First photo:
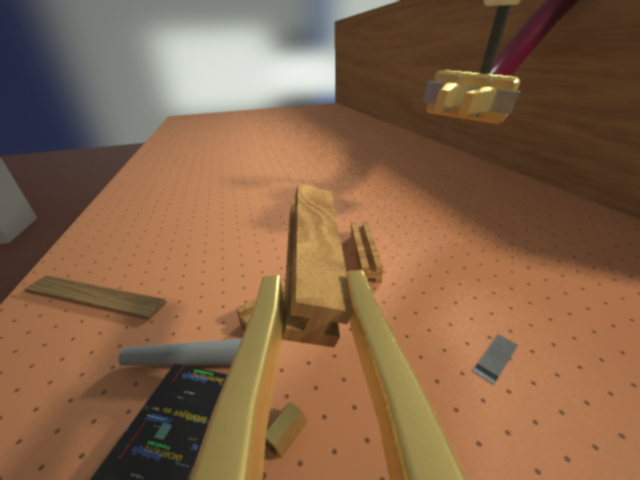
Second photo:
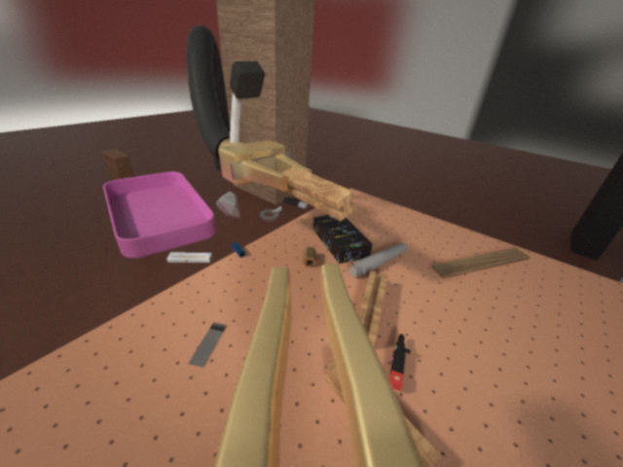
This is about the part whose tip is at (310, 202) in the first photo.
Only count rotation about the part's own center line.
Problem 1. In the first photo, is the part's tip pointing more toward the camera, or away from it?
Away
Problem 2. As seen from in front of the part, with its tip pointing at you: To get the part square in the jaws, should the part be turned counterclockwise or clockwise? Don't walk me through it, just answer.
Clockwise
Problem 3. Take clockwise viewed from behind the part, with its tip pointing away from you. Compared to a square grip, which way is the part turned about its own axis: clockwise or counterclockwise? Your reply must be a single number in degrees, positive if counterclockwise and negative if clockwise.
-19
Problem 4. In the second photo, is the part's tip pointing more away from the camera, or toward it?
Toward
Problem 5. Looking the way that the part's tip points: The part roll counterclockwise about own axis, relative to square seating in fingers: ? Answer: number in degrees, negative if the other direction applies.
-19
